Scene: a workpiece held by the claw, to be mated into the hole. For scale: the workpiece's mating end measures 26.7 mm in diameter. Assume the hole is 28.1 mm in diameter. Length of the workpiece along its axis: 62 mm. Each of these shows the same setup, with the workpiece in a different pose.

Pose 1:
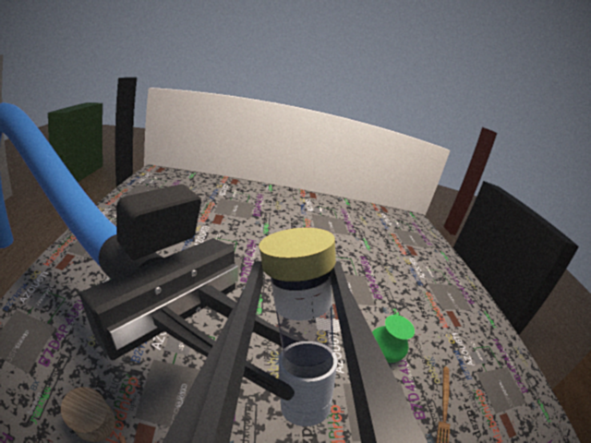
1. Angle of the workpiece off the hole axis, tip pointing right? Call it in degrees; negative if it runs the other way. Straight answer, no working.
6
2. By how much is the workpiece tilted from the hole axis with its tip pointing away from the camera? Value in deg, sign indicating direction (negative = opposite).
1
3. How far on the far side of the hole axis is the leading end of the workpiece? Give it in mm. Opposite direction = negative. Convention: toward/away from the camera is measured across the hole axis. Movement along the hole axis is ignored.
0
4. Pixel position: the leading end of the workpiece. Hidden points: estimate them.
[308, 349]
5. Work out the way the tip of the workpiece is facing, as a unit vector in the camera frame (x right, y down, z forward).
[0.10, 0.95, 0.31]

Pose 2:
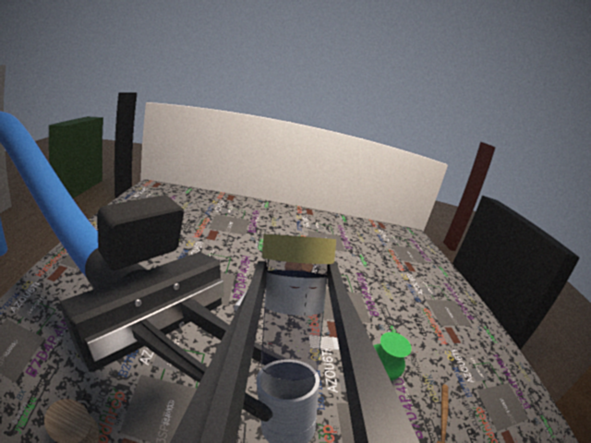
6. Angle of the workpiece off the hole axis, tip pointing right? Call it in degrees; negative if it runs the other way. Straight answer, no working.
-5
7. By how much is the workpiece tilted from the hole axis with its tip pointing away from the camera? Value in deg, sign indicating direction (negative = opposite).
-17
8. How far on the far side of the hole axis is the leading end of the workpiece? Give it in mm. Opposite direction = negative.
-4
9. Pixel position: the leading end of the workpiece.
[289, 368]
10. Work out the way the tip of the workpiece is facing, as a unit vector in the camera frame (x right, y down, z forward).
[-0.08, 0.99, -0.07]
